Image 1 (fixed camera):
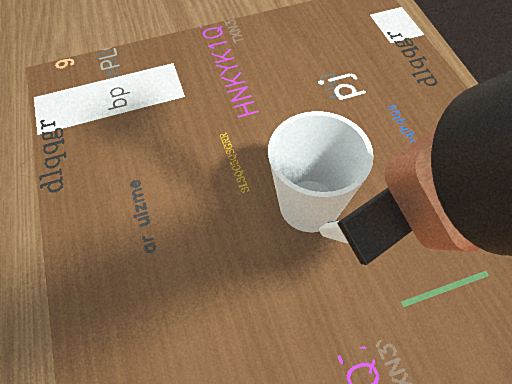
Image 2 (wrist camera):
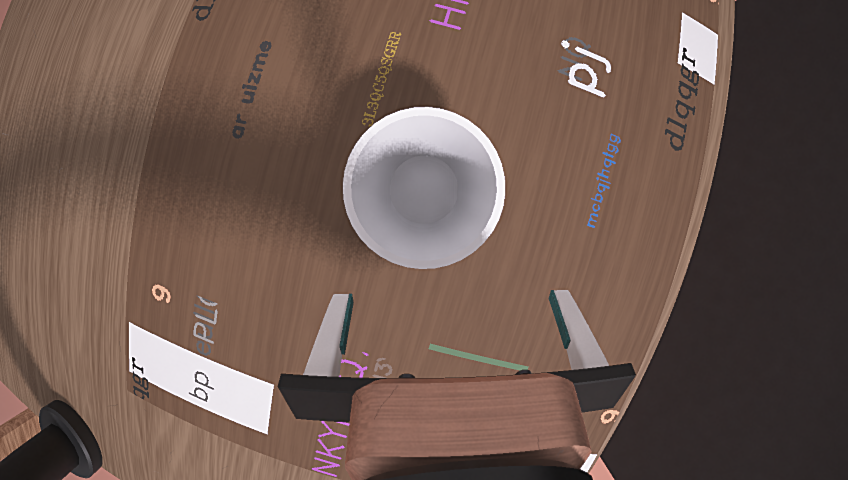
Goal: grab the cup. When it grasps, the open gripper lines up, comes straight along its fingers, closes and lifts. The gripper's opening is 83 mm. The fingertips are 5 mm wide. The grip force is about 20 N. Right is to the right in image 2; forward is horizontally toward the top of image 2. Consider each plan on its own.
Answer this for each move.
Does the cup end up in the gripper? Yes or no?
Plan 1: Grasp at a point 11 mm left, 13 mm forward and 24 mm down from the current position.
No
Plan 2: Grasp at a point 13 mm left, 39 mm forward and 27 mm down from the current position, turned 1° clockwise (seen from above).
Yes
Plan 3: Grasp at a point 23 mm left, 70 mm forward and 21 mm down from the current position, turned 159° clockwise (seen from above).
No
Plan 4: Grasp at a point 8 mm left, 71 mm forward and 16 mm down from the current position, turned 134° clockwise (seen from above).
No
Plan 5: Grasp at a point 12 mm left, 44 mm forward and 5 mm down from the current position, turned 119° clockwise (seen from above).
Yes
